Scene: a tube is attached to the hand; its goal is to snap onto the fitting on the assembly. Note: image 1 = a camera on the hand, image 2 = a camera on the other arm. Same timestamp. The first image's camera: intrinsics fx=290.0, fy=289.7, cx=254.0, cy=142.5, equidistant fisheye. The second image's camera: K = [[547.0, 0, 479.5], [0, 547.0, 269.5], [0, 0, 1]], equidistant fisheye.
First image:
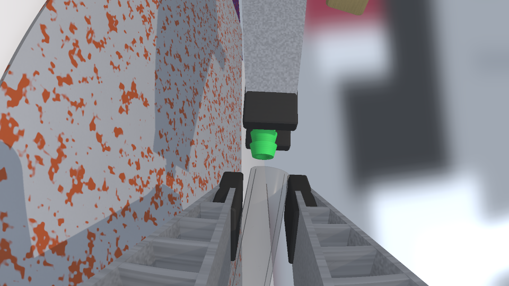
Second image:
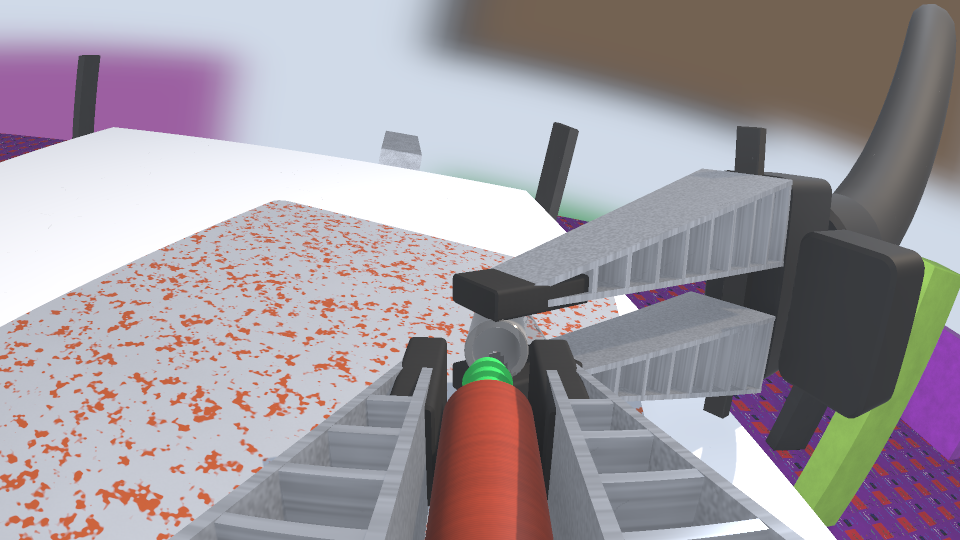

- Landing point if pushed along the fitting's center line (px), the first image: (270, 155)
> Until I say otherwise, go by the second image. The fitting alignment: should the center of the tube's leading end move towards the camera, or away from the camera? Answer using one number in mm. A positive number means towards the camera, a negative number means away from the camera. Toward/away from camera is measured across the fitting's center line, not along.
-3
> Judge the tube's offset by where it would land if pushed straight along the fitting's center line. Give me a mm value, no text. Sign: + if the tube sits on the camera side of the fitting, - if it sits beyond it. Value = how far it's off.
3
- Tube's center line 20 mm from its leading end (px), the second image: (497, 331)
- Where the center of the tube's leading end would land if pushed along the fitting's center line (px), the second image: (496, 362)
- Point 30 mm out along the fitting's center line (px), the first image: (259, 237)
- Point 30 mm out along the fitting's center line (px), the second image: (486, 327)
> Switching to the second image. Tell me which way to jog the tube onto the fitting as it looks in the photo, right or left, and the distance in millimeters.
Left, 2 millimeters
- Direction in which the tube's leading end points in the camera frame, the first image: [0.19, -0.92, 0.36]
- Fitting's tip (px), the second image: (487, 374)
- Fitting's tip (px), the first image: (262, 156)
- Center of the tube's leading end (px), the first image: (270, 172)
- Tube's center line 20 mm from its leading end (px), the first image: (260, 226)
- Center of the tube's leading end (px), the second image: (496, 351)
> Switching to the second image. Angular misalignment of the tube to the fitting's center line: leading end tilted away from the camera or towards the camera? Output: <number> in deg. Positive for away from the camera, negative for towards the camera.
-8
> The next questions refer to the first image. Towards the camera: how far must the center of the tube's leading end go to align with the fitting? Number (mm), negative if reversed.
-2
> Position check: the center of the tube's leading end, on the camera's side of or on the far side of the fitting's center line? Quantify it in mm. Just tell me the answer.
2 mm to the camera's side
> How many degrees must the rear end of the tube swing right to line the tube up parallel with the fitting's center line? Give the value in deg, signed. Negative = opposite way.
+8
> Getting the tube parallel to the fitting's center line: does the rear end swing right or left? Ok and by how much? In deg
8° right
